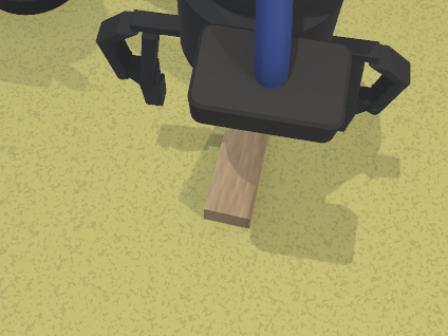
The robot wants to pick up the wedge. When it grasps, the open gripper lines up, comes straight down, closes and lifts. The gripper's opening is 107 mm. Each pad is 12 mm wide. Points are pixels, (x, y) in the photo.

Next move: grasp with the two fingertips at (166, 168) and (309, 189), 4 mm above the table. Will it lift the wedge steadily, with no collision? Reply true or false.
true
